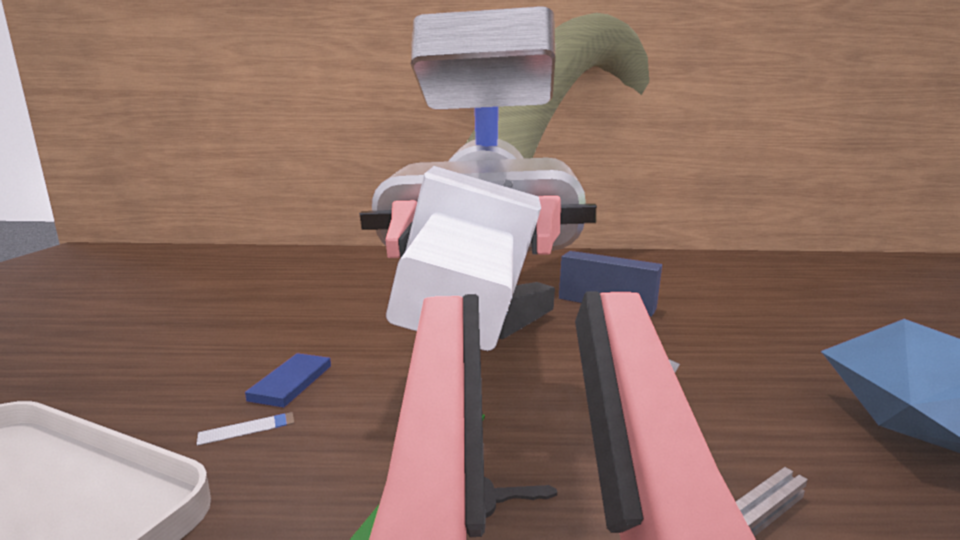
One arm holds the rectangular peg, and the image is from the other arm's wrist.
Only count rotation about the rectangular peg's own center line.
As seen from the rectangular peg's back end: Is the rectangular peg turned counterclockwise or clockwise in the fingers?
counterclockwise
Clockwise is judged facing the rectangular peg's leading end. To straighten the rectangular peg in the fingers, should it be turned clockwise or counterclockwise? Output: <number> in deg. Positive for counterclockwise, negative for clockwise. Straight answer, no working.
18
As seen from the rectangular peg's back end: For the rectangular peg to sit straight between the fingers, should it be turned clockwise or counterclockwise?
clockwise
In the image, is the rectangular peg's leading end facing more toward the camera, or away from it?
toward
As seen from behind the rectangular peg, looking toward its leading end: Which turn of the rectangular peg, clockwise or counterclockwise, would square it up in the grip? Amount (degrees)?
clockwise, 18°
